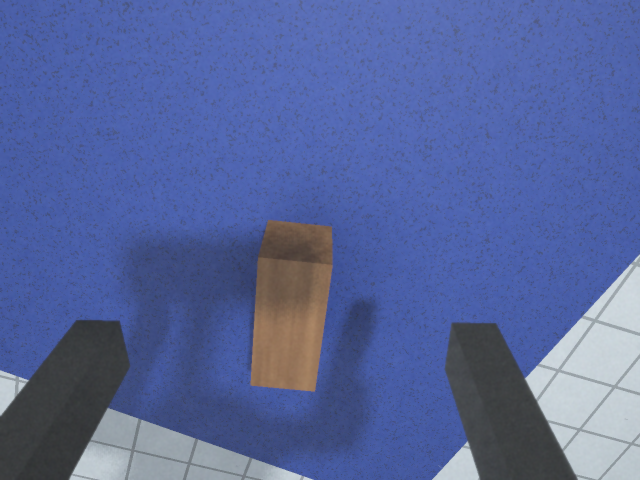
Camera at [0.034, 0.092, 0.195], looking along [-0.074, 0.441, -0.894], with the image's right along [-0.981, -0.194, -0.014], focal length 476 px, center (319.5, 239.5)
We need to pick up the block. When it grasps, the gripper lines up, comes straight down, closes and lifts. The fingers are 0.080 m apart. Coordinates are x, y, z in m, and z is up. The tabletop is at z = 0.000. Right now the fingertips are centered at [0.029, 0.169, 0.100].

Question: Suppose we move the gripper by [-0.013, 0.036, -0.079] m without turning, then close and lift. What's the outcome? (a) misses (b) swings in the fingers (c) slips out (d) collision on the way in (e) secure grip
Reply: e

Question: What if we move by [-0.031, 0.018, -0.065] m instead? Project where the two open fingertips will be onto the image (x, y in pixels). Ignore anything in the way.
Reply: [266, 285] and [470, 286]

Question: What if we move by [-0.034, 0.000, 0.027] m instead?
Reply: [245, 450] and [636, 454]

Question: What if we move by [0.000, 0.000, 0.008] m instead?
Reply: [114, 362] and [454, 365]

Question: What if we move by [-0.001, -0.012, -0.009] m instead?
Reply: [145, 282] and [458, 284]

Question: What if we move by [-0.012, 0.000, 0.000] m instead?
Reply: [176, 349] and [494, 351]

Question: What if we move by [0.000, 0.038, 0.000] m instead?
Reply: [124, 444] and [405, 447]

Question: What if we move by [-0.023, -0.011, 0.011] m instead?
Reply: [211, 348] and [572, 351]
